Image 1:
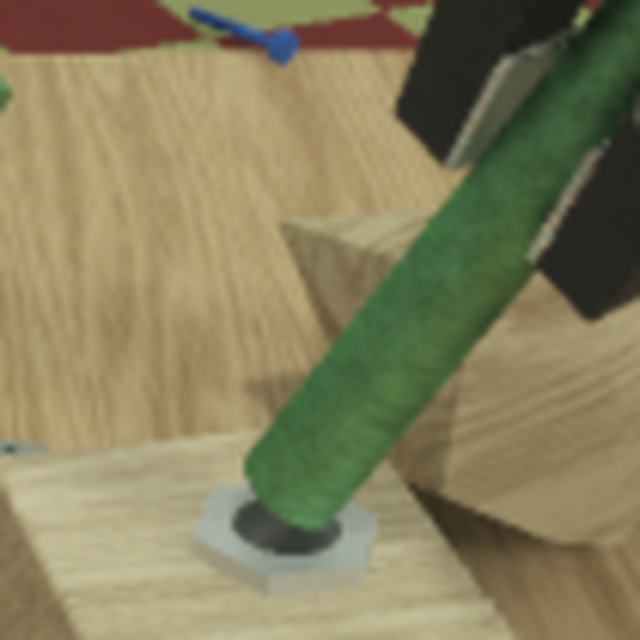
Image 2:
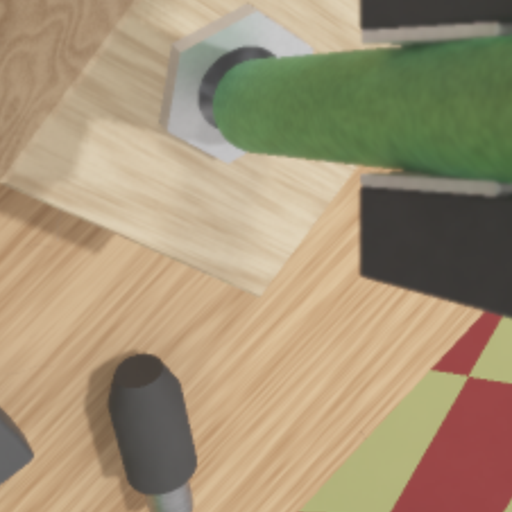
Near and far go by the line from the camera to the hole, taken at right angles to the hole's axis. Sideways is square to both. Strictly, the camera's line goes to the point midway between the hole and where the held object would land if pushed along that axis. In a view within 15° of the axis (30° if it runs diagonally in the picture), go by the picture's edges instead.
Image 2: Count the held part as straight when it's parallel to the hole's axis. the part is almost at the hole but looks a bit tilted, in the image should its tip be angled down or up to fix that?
its tip should be angled up.
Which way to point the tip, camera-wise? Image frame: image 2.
Toward the camera.
